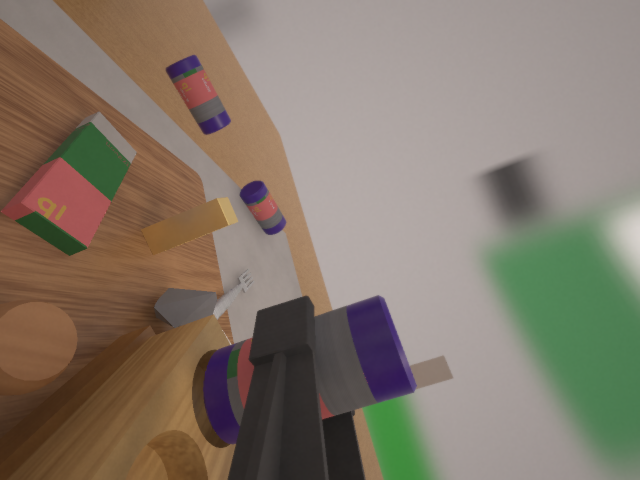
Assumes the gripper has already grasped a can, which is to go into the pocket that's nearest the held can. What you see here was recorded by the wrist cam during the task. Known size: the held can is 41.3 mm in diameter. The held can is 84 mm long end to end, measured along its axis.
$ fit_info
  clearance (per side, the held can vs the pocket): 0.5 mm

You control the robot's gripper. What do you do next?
Shift the can 1.1 mm away from the viewer. Then slide it straight in.

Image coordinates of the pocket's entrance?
(220, 395)

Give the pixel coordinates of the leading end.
(227, 393)

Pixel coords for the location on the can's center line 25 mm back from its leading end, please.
(276, 378)

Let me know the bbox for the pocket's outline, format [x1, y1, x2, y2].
[192, 349, 243, 447]

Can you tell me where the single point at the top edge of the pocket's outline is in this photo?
(213, 349)

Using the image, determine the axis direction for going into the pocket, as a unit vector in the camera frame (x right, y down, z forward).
[-0.93, 0.35, 0.13]

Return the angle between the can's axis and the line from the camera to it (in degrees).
59

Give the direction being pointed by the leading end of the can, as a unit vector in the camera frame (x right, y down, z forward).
[-0.93, 0.35, 0.13]

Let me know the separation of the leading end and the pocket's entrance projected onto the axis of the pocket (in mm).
4.3

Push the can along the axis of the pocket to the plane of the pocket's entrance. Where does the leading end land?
(219, 396)
